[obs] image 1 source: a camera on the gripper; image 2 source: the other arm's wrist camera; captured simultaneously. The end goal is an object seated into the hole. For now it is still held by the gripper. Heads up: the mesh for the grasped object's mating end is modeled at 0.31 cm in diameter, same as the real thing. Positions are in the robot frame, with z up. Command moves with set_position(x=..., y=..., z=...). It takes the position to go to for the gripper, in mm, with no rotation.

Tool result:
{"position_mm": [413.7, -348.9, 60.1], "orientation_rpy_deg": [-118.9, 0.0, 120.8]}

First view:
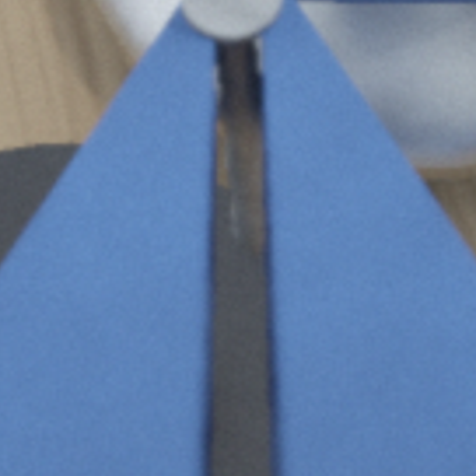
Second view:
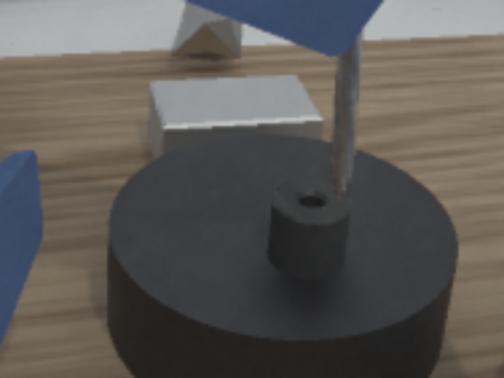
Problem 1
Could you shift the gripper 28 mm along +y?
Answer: set_position(x=413.7, y=-320.9, z=60.1)

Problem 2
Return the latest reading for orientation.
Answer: [-118.9, 0.0, 120.8]
